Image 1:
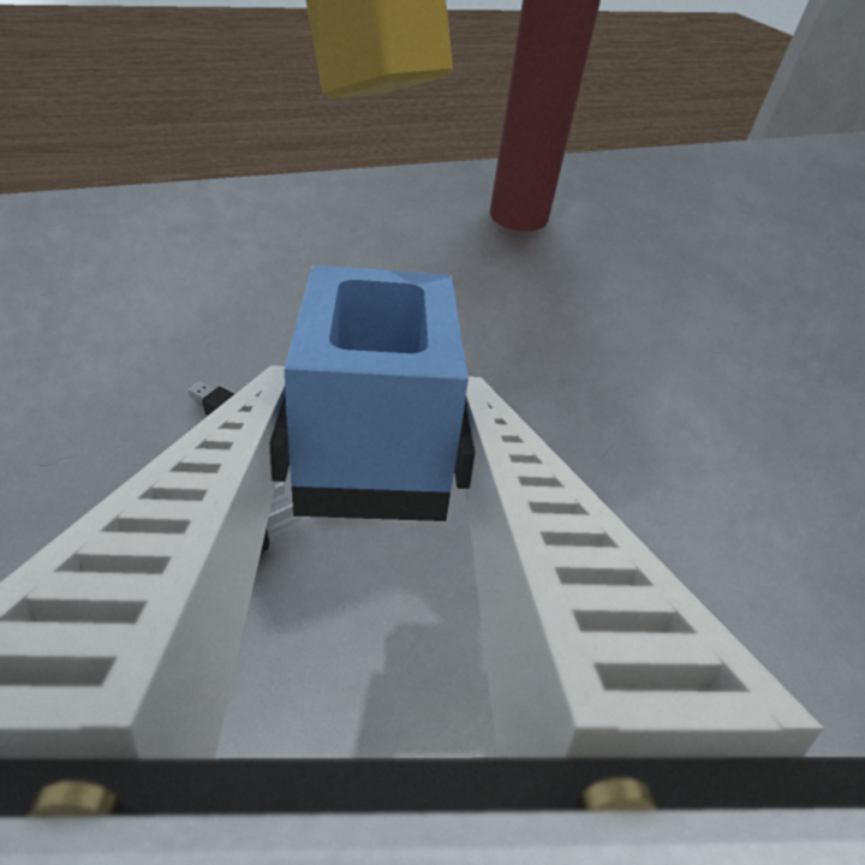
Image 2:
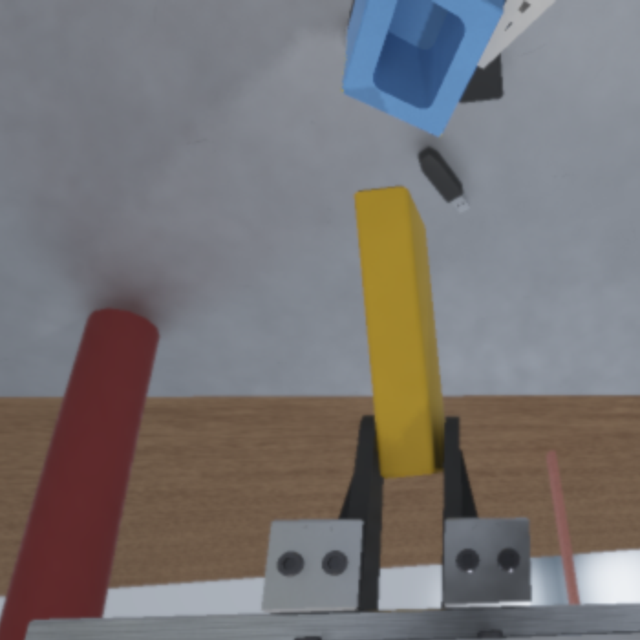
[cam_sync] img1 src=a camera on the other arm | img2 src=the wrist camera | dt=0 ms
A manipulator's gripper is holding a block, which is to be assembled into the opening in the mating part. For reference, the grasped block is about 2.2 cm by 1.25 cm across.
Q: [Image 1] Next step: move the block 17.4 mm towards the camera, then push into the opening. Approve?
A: Not yet. Swing the block's tail end 12° right and 13° towards the camera, pivoting on its tip. Twist it 33° clockwise, as seen from its tail end. Then make that move, and guide it straight in.
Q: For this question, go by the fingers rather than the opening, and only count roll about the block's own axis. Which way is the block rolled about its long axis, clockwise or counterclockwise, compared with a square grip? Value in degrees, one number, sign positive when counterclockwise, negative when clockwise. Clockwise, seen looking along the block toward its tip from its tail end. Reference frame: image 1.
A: 8
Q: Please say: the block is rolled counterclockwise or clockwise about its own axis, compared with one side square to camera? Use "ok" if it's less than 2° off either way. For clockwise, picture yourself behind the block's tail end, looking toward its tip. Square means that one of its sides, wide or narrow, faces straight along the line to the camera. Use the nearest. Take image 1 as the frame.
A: Counterclockwise
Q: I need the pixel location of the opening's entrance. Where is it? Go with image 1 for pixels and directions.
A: [380, 313]
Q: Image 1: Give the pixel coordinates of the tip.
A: [385, 88]
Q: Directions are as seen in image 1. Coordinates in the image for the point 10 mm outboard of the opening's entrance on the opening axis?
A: [383, 256]
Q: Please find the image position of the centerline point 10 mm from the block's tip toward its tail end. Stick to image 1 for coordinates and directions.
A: [374, 13]
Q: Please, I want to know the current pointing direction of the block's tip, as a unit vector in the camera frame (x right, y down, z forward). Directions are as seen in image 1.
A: [0.13, 0.89, 0.44]
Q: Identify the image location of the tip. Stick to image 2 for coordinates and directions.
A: [392, 209]
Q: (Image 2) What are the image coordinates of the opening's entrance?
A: [417, 55]
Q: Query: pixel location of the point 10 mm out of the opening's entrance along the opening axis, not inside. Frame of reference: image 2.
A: [415, 86]
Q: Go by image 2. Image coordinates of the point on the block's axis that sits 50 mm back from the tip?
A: [411, 412]
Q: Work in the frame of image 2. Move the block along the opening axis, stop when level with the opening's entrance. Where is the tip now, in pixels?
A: [397, 116]
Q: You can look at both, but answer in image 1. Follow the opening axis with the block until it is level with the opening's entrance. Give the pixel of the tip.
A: [377, 270]
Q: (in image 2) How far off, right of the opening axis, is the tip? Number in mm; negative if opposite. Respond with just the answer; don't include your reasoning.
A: -4.1
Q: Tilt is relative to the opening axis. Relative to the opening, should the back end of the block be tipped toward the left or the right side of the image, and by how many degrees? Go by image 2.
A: Toward the left side, 8 degrees
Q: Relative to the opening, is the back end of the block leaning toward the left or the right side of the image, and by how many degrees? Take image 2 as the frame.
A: Toward the right side, 8 degrees
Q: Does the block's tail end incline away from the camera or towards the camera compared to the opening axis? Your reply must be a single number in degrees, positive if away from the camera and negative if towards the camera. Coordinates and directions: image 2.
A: 16
